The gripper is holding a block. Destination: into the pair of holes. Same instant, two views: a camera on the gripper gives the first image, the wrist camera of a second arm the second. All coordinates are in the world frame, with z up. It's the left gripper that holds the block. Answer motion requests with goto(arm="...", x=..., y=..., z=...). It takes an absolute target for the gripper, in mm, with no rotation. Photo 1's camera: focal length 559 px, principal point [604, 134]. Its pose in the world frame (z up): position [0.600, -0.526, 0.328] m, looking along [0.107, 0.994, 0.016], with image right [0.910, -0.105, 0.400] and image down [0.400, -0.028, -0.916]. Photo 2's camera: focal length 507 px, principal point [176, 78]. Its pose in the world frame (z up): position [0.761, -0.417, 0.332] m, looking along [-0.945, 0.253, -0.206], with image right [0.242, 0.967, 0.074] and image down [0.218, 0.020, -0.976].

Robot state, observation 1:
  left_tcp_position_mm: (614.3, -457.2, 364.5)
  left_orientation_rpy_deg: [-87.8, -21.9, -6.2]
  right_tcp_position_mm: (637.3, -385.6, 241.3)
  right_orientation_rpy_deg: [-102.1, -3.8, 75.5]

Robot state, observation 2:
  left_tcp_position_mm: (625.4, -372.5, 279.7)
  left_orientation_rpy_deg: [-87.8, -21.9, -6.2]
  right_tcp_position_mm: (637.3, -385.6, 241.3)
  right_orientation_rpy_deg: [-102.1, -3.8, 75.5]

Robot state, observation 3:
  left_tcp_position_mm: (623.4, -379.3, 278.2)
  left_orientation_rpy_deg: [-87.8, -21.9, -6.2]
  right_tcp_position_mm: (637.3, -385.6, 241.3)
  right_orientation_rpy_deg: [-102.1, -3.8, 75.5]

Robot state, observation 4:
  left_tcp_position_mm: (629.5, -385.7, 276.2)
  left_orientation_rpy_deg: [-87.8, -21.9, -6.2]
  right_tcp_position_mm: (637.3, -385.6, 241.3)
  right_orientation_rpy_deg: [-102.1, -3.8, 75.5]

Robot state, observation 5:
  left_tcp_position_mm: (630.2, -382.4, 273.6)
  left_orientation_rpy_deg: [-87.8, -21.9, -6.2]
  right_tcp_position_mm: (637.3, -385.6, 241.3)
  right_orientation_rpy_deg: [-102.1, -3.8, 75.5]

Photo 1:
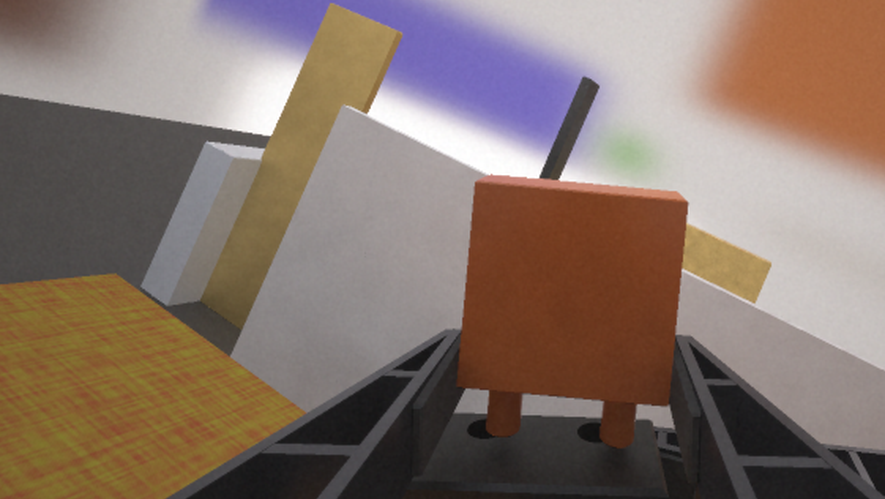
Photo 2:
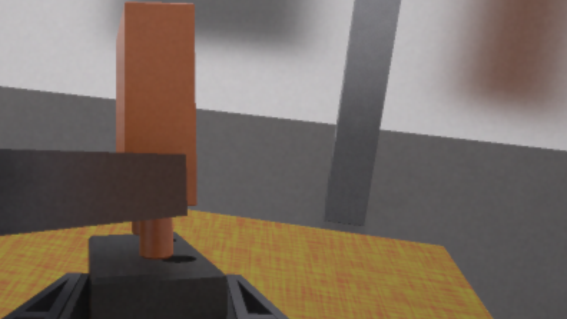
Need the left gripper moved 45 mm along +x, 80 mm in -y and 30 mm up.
goto(arm="left", x=675.2, y=-462.4, z=303.6)

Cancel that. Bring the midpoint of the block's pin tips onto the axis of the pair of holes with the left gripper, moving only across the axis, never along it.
goto(arm="left", x=625.9, y=-375.7, z=272.0)

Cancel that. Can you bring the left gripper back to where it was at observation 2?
goto(arm="left", x=625.4, y=-372.5, z=279.7)

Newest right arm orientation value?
[-102.1, -3.8, 75.5]
